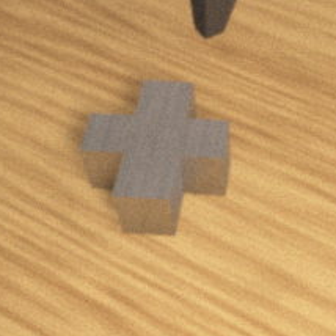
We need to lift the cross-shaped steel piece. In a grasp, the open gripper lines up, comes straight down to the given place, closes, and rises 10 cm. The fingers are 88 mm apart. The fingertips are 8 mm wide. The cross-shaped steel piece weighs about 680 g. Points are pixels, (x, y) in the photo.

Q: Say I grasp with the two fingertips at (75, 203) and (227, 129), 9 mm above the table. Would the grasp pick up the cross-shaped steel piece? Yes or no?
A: Yes
